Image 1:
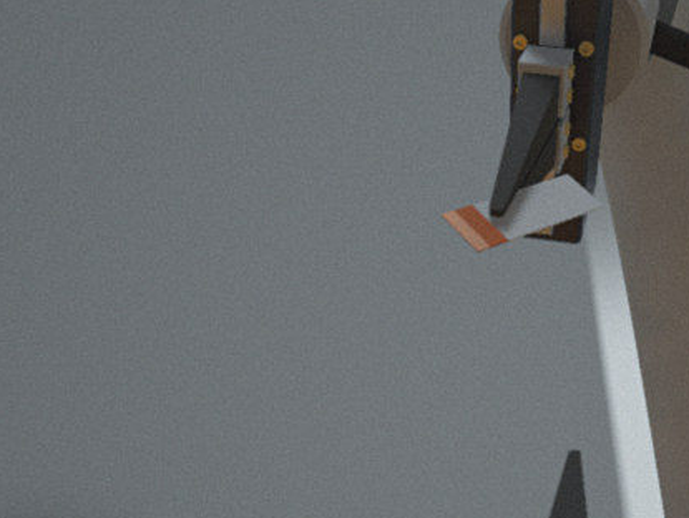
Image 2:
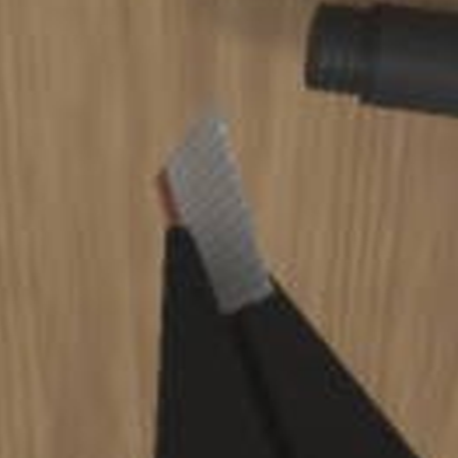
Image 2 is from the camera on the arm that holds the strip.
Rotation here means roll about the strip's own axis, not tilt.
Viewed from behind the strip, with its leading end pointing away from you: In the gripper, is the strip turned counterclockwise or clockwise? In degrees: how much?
Counterclockwise, 12°

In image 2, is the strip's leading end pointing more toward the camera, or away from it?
Away

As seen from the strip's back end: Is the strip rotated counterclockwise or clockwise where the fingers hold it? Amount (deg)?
Counterclockwise, 12°

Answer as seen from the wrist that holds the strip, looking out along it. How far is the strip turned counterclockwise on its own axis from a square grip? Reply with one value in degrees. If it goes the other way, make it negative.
+12

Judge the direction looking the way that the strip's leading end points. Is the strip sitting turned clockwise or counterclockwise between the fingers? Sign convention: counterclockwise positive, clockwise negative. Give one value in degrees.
+12
